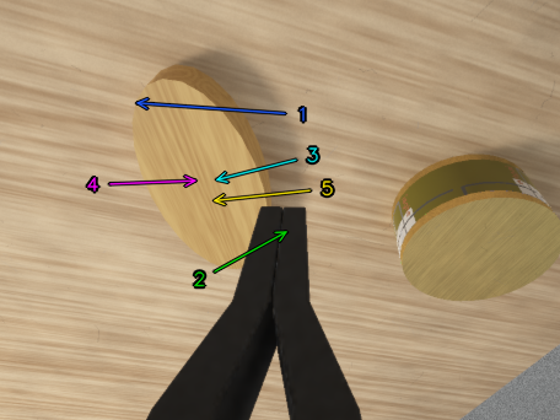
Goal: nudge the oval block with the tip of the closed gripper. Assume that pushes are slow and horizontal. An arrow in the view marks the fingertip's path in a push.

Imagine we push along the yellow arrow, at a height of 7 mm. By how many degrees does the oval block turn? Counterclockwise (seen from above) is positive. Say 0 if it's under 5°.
-17
